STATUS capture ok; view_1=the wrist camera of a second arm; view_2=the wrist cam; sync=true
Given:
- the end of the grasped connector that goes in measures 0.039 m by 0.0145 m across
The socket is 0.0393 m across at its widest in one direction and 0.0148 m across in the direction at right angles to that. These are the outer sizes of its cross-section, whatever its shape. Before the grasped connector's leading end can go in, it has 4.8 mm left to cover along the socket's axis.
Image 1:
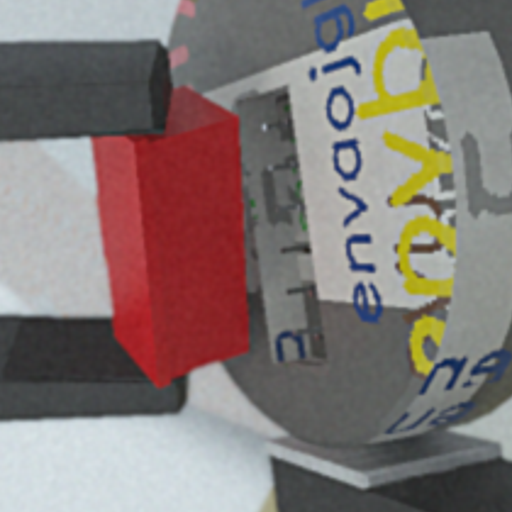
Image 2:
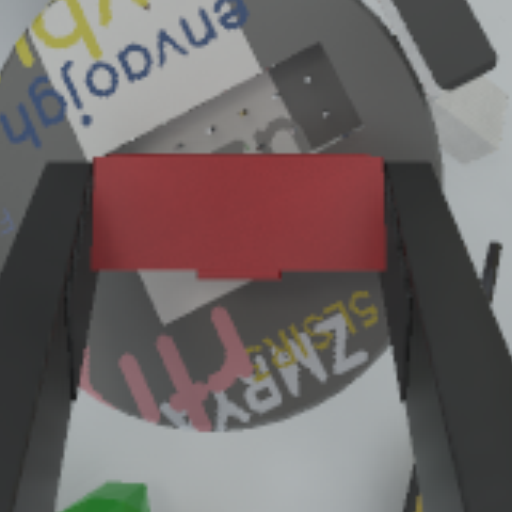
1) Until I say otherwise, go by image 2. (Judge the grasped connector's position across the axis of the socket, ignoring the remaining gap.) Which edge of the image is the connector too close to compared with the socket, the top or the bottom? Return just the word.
bottom

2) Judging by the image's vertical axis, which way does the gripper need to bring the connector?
Up

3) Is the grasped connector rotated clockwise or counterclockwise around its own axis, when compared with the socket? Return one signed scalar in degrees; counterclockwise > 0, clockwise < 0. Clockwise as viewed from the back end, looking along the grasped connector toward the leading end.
-27

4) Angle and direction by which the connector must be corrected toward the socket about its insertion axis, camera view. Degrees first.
27° counterclockwise

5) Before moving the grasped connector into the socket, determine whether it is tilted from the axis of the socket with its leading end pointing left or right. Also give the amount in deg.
Left, 8°

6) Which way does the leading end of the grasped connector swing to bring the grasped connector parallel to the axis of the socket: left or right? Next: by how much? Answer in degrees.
Right, 8°

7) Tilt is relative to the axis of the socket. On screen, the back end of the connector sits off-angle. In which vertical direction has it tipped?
Up
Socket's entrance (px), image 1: [280, 231]
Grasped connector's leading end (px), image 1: [218, 220]
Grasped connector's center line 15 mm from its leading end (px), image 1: [126, 249]
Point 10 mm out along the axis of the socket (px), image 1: [213, 240]
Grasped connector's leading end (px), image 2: [238, 203]
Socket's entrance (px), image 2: [232, 141]
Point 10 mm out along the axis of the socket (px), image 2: [222, 148]
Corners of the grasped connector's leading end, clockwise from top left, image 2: [112, 153], [365, 153], [367, 253], [109, 253]
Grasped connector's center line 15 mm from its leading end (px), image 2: [238, 212]
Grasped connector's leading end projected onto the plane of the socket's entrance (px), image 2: [242, 197]
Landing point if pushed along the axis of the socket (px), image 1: [248, 216]

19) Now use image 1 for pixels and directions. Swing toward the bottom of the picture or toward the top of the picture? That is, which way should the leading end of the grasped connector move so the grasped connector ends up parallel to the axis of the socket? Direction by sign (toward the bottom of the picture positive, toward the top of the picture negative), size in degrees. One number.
9

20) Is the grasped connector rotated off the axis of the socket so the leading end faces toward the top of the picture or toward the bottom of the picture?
Up

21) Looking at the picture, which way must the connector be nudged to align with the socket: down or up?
Down

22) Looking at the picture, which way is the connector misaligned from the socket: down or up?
Up
